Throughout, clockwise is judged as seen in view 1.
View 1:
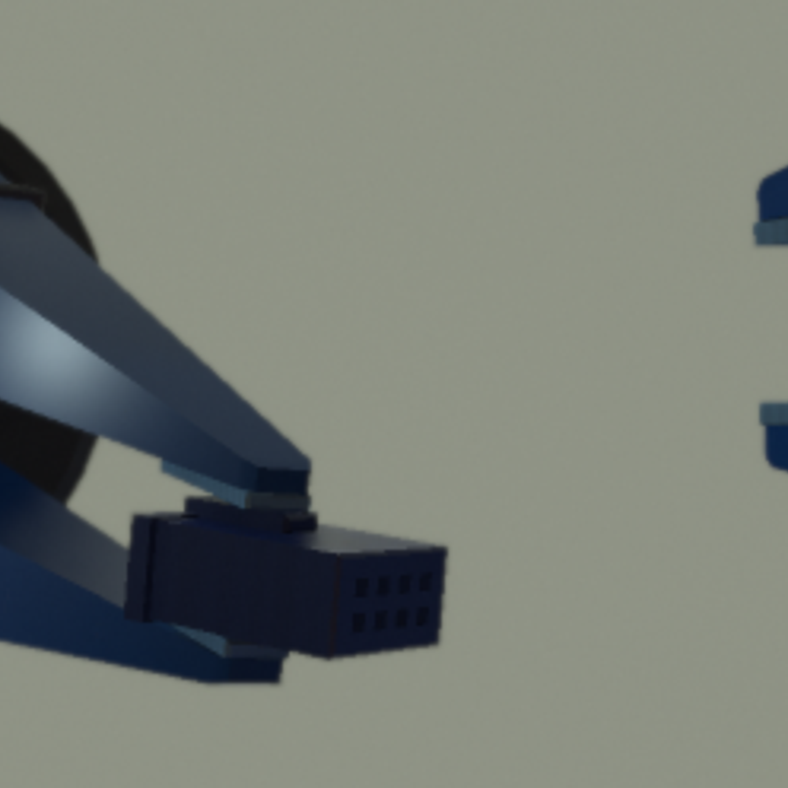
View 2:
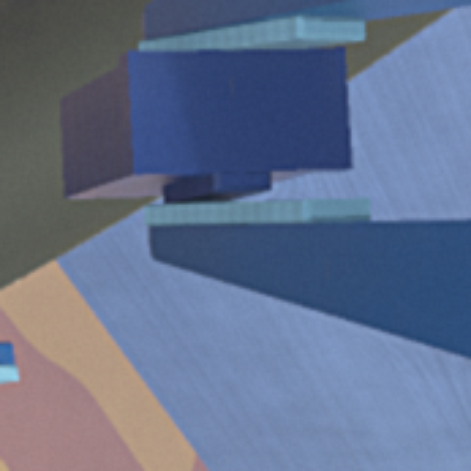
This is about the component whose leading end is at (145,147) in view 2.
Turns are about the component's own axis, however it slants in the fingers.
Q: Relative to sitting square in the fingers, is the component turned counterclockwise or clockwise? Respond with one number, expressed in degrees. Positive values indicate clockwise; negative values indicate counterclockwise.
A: 0
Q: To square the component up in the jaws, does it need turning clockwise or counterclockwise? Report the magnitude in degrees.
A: 0°
